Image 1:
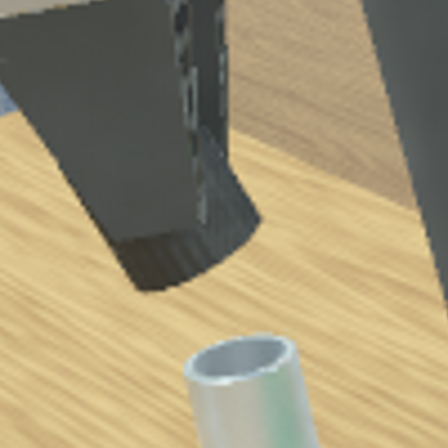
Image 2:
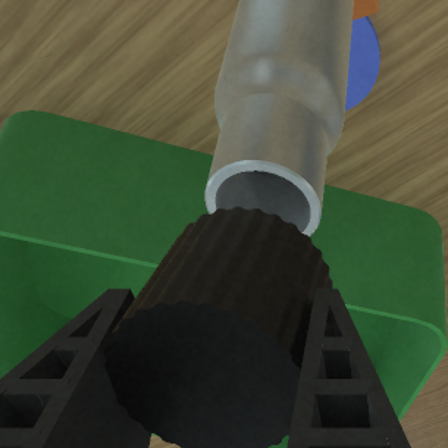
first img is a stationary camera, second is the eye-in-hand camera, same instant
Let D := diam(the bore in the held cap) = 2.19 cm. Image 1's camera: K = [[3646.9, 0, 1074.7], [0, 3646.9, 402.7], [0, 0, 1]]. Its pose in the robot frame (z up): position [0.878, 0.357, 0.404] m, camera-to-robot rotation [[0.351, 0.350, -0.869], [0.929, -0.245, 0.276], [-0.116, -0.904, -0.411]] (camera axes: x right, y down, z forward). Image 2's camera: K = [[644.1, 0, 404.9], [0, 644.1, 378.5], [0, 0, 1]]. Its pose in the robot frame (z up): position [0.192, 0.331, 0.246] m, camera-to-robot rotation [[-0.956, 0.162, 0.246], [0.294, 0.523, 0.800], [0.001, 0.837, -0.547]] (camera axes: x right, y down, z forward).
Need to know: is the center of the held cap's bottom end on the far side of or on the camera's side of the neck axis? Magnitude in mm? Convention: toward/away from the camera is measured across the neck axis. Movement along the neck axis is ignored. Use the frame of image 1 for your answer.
Far side, 2.1 mm
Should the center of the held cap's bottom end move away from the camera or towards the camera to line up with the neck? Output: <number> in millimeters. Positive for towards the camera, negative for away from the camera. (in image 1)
+2.1
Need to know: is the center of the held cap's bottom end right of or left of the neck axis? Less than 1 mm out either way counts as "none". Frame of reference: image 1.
Left
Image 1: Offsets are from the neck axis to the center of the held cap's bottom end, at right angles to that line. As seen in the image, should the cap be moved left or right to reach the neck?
Right
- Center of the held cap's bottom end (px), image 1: (198, 251)
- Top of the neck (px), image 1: (239, 356)
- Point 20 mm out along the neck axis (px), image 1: (216, 256)
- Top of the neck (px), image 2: (263, 209)
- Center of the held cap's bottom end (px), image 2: (252, 282)
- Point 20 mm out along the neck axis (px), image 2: (249, 292)
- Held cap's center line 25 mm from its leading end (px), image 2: (208, 381)
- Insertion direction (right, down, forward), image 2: [0.00, -0.84, 0.55]
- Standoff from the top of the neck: 20.8 mm
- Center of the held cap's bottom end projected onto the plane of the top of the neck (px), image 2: (267, 194)
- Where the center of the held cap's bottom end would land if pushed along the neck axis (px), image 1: (222, 356)
